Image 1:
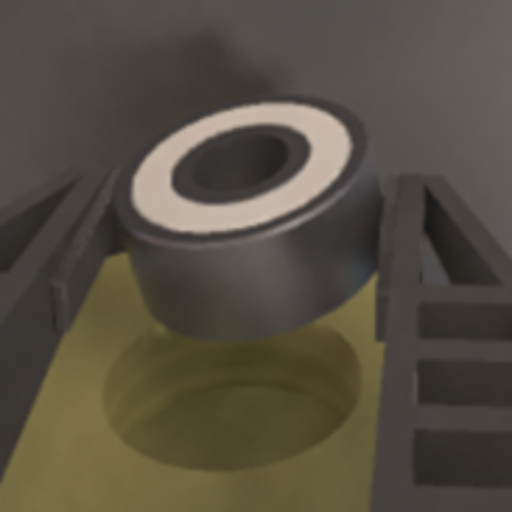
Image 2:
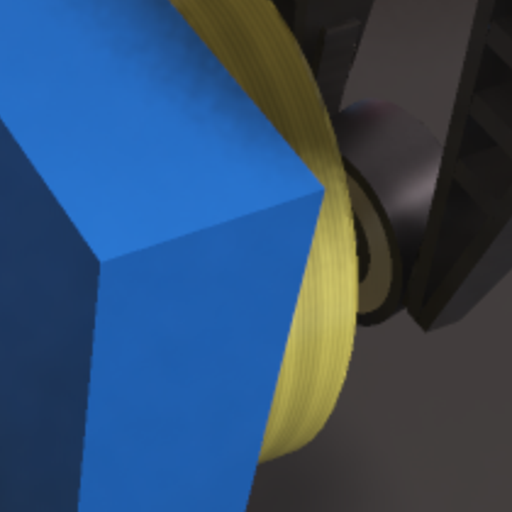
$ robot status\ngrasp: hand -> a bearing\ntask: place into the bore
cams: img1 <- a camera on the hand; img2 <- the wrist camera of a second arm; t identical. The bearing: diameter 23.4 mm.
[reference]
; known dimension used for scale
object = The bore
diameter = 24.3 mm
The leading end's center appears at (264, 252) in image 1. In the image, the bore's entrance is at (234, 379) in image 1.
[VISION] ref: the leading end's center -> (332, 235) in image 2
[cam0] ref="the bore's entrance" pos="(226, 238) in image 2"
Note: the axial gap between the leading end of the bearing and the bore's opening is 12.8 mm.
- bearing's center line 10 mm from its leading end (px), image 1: (240, 162)
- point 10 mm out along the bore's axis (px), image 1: (230, 288)
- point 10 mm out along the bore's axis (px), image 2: (301, 213)
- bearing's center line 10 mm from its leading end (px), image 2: (398, 194)
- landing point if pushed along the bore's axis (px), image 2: (236, 267)
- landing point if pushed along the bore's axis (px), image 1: (268, 368)
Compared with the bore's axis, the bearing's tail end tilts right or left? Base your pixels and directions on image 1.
left
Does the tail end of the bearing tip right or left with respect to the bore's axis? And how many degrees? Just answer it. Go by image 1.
left, 11 degrees
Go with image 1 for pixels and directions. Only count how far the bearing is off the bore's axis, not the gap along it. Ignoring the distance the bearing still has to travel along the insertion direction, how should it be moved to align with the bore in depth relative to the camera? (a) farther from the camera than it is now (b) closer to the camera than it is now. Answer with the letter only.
b
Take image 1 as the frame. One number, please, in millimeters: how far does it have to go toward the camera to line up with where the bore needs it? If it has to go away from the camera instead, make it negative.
+1.2 mm
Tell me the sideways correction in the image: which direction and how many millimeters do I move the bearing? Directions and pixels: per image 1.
Left, 3.3 mm
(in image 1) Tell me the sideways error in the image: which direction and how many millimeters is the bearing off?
Right, 3.3 mm
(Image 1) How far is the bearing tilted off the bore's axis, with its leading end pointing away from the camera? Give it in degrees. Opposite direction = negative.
5
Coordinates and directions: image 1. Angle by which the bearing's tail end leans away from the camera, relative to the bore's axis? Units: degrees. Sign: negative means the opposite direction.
-5
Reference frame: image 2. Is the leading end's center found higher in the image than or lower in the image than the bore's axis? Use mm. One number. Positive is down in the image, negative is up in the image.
3.5
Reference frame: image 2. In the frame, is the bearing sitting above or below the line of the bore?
Below
